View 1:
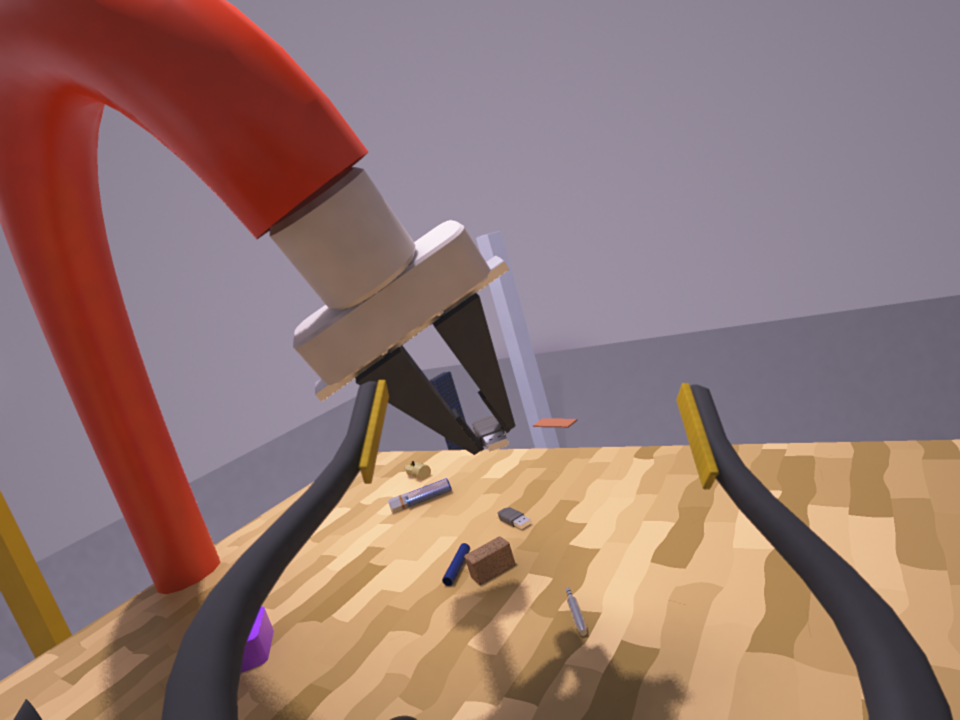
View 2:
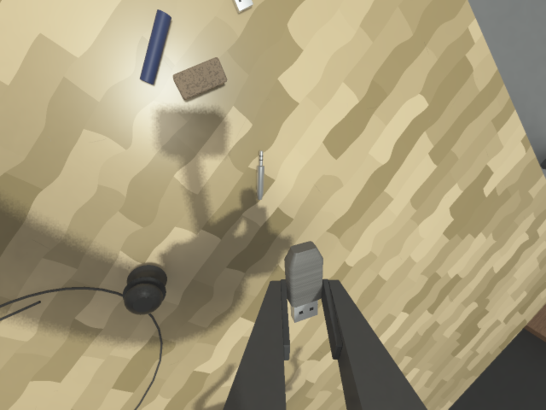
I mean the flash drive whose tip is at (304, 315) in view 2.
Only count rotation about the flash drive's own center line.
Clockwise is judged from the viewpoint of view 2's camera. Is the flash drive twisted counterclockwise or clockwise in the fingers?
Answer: counterclockwise
